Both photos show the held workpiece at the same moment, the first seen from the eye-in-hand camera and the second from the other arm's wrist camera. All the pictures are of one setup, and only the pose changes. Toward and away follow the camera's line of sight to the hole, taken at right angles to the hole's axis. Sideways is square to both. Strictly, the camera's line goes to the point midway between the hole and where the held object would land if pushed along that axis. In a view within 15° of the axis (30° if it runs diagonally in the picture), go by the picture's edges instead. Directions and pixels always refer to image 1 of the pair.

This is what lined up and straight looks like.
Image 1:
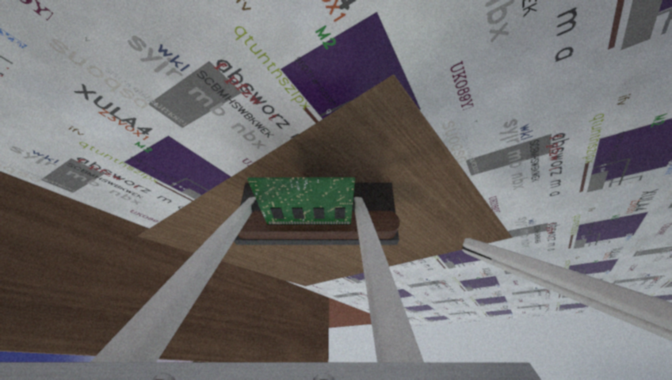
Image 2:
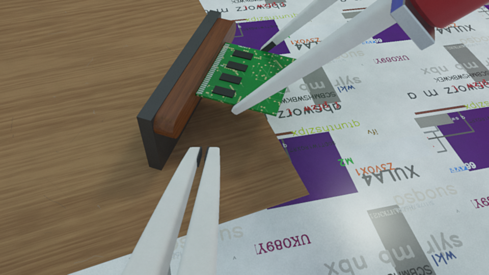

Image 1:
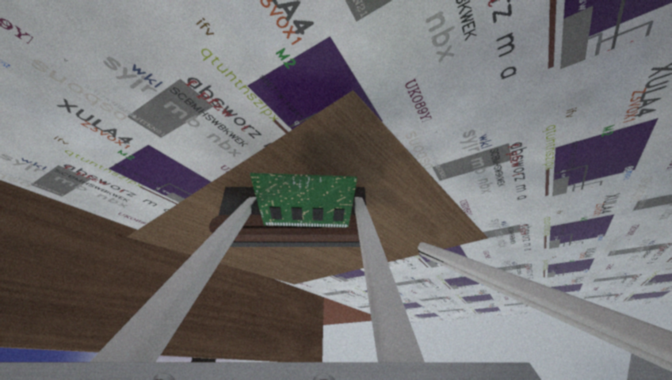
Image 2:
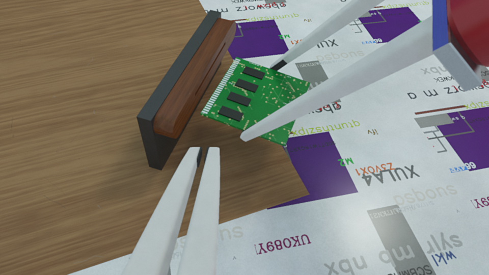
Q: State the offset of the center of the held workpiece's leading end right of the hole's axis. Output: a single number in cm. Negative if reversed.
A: 1.72
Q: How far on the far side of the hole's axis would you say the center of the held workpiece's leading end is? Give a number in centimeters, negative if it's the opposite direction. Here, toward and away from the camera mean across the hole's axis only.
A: -1.12
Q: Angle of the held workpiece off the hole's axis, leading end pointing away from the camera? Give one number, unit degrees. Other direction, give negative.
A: -3
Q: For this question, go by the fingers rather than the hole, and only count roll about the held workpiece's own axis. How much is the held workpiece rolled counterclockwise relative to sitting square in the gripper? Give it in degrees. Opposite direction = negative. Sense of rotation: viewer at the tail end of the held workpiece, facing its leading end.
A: 0
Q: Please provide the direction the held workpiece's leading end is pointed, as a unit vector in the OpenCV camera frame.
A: [-0.06, 0.60, 0.80]

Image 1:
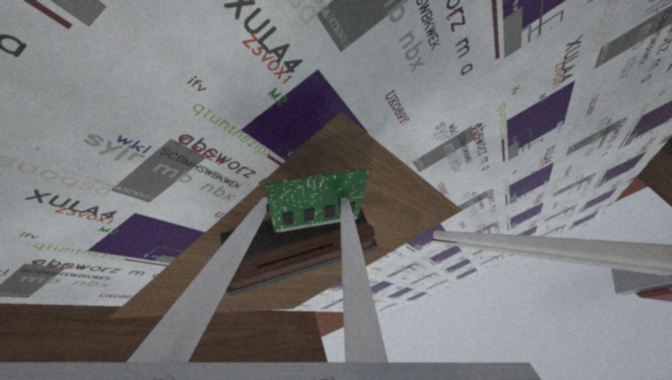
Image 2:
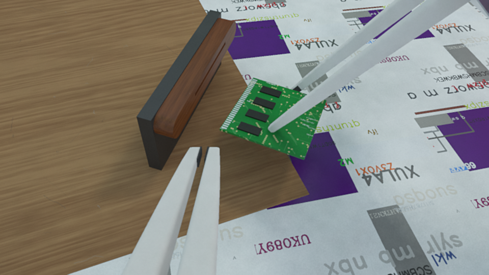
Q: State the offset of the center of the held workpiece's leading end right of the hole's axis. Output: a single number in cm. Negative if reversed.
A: 2.02
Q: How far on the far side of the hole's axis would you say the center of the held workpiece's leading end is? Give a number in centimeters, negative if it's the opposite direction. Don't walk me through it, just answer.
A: 0.77
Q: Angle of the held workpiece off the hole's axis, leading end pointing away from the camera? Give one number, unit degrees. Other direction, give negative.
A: -1
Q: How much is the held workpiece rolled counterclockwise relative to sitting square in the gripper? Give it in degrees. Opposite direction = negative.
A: 13
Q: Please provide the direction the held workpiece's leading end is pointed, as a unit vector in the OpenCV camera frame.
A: [-0.07, 0.59, 0.81]

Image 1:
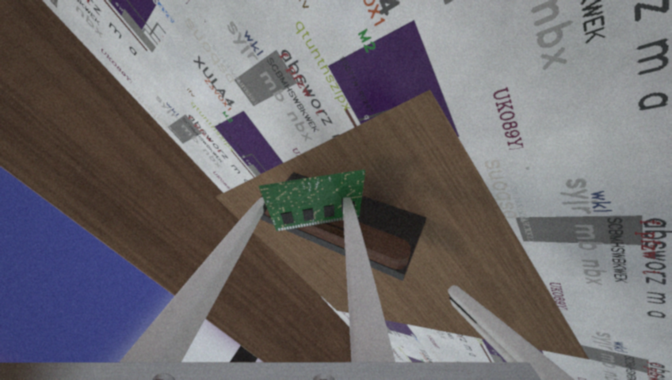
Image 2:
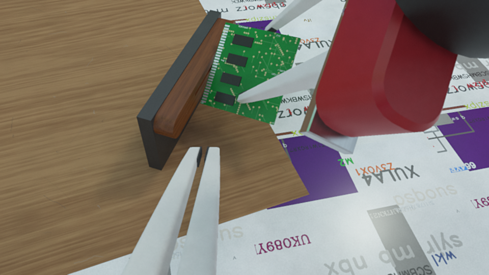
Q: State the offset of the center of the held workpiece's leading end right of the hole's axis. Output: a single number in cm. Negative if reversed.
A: -0.27
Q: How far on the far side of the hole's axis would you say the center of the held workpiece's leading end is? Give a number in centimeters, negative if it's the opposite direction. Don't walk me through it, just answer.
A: -0.25
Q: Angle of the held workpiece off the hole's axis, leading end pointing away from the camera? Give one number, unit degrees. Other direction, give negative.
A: 10
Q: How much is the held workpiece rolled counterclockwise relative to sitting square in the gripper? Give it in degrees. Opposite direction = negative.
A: 11
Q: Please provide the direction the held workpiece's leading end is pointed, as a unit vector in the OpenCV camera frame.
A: [0.00, 0.55, 0.84]

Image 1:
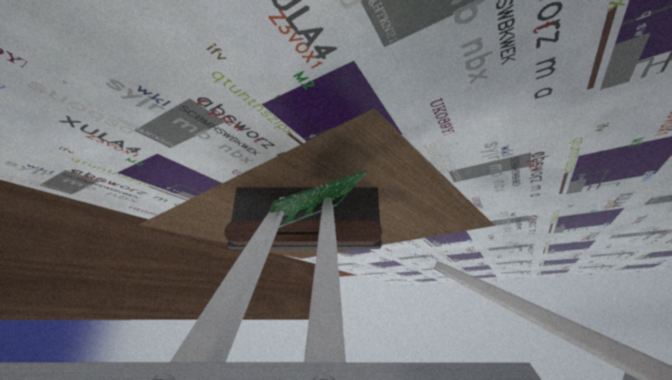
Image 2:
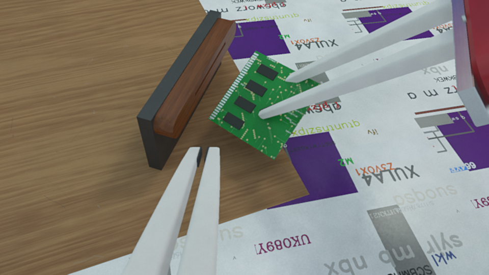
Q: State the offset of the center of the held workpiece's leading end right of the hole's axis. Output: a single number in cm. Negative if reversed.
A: 0.74
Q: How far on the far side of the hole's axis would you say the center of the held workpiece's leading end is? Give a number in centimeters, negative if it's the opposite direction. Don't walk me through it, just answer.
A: 0.39
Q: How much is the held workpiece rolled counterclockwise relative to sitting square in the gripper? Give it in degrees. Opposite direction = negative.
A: 28
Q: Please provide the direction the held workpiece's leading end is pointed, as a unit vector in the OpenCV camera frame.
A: [-0.33, 0.41, 0.85]
